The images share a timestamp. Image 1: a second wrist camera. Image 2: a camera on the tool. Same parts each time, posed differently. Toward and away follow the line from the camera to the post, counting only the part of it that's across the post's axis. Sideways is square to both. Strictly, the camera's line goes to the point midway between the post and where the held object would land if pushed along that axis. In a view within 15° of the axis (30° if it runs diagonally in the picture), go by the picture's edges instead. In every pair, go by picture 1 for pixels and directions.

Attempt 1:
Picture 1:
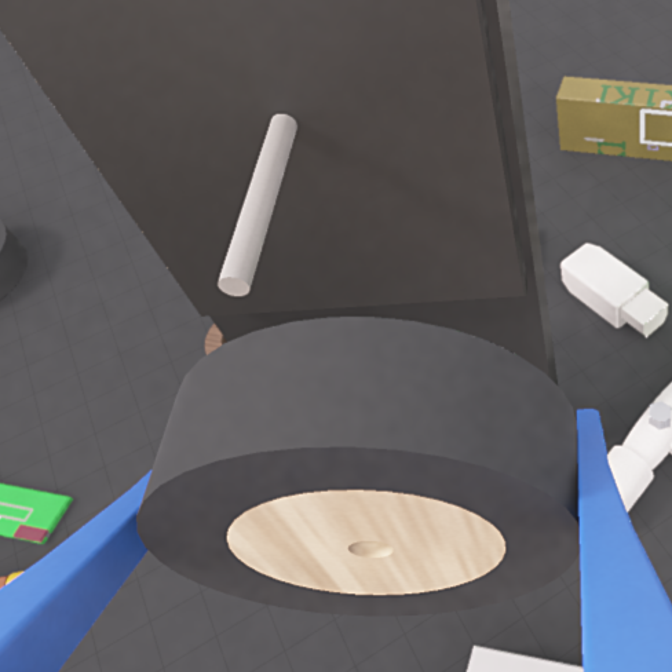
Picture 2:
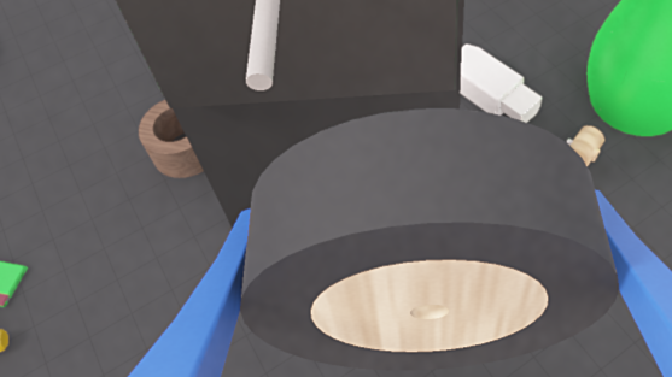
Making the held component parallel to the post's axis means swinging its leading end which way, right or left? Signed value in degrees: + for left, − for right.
0
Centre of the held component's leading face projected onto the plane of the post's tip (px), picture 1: (406, 274)
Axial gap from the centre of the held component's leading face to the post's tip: 29.2 mm

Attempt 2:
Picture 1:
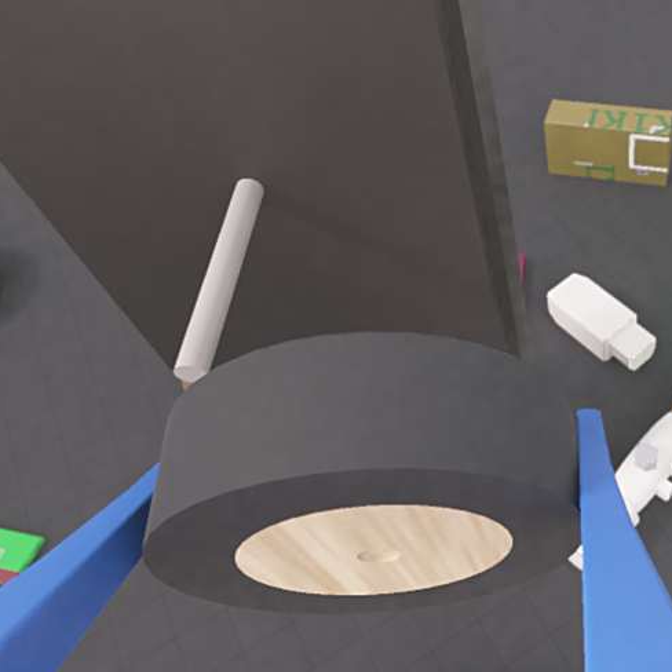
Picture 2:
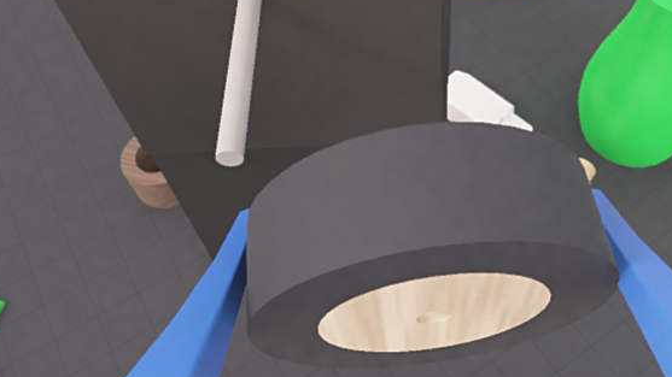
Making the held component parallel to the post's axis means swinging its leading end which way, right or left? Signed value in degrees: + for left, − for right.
-6
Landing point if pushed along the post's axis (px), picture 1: (393, 346)
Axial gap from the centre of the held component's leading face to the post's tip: 15.2 mm

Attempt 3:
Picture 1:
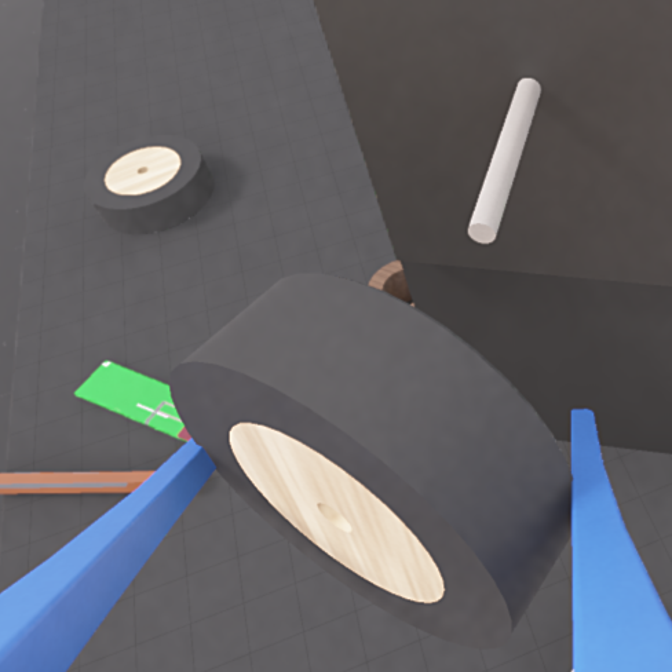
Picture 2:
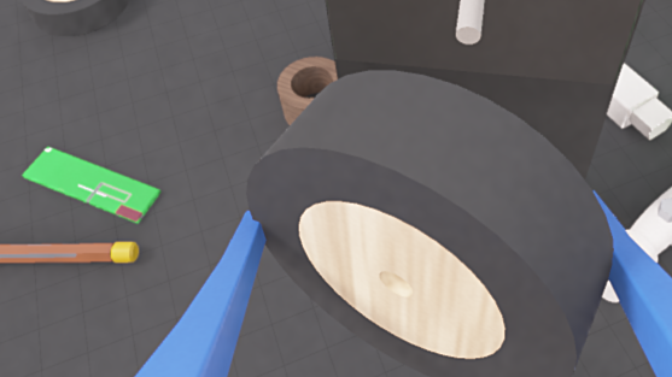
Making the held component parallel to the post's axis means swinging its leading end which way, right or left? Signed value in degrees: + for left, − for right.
21
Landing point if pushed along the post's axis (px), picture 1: (480, 228)
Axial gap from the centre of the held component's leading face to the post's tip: 38.8 mm

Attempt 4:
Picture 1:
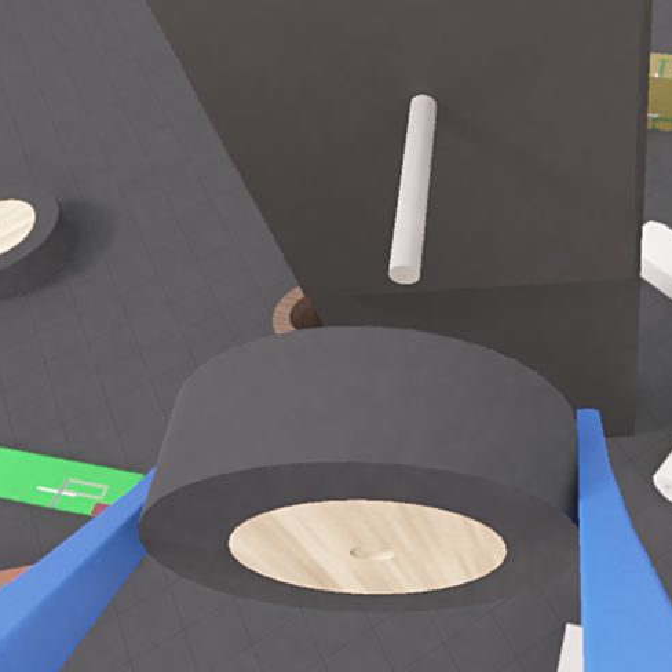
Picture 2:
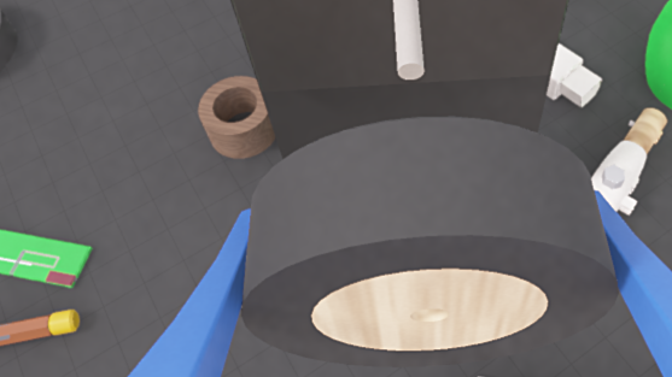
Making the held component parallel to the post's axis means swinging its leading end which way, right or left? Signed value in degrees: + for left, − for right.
0
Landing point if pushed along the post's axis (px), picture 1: (404, 274)
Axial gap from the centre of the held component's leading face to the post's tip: 28.6 mm

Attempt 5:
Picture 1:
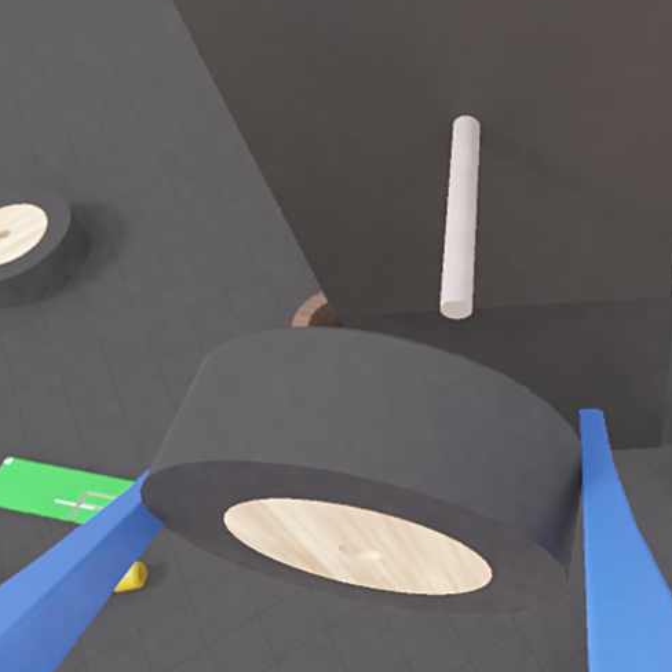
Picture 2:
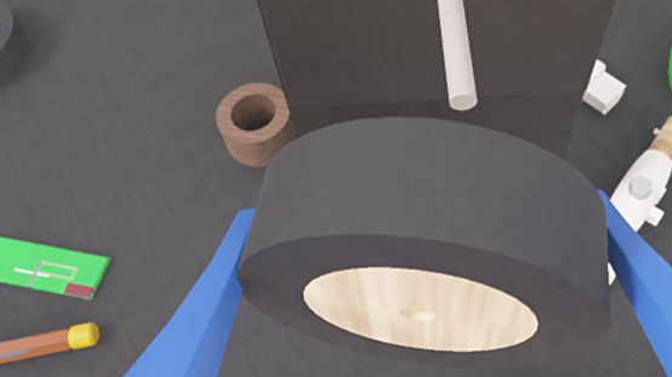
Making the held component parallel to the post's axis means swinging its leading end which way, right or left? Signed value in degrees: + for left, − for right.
10
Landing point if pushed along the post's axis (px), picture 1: (409, 312)
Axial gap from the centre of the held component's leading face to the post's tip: 20.7 mm

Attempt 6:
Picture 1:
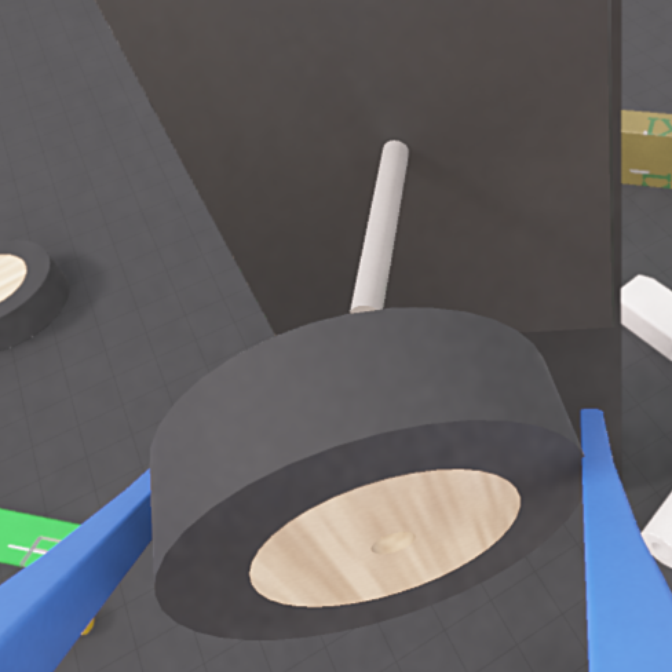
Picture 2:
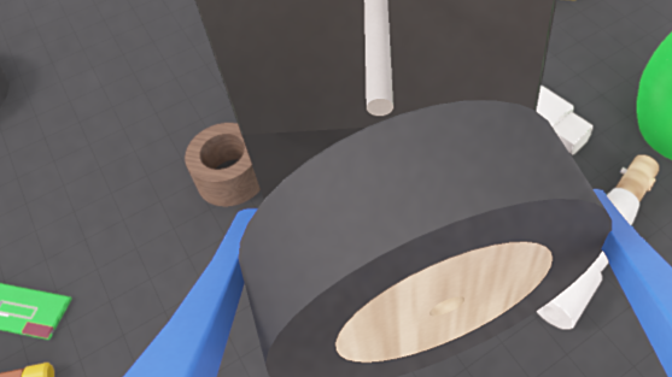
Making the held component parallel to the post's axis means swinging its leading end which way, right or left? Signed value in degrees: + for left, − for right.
-19
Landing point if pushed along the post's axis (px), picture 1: (386, 312)
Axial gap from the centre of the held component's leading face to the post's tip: 22.3 mm
